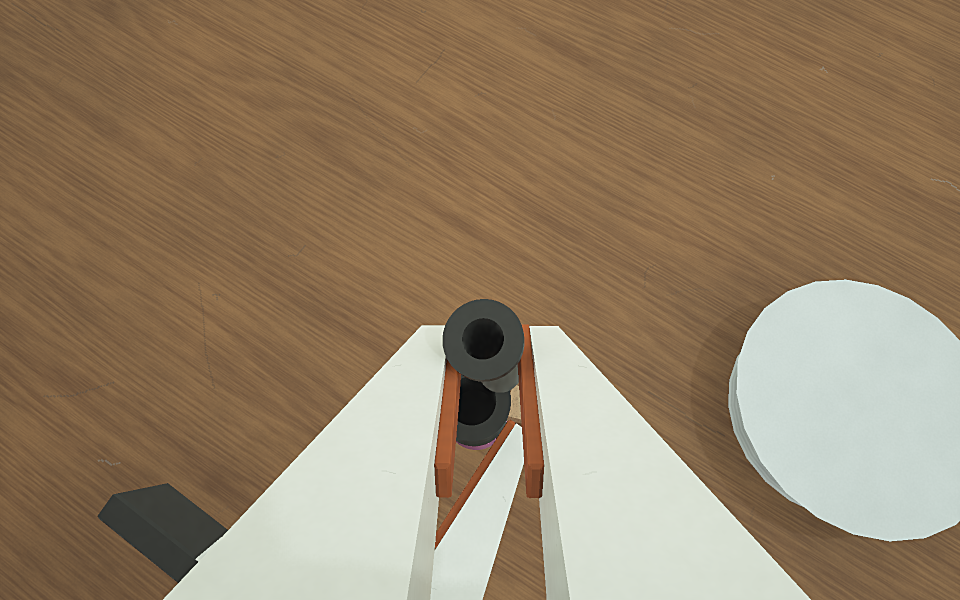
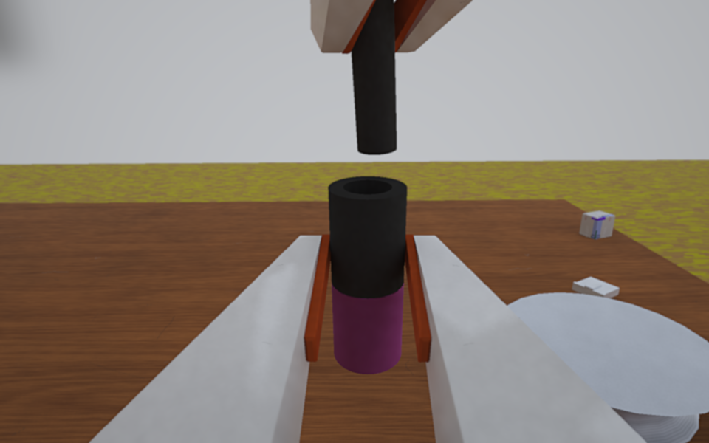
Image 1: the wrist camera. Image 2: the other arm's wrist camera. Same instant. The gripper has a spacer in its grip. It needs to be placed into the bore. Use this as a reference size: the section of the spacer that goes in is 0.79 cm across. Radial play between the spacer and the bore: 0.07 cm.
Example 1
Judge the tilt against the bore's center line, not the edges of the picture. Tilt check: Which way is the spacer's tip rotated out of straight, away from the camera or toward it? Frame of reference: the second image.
The tip is rotated 5° away from the camera.
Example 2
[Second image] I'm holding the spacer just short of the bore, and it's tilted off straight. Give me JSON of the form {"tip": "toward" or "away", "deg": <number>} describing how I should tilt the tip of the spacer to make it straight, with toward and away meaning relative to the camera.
{"tip": "toward", "deg": 5}
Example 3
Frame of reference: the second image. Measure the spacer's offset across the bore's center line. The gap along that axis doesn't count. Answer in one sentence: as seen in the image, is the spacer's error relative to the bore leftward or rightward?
Its error is rightward.
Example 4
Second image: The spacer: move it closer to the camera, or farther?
Closer
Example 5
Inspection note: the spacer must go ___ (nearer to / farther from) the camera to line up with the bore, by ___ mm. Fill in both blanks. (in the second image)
Nearer to, 6.9 mm
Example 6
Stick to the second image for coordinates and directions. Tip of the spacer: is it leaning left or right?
Right.
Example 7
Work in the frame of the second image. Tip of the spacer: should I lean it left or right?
Left.
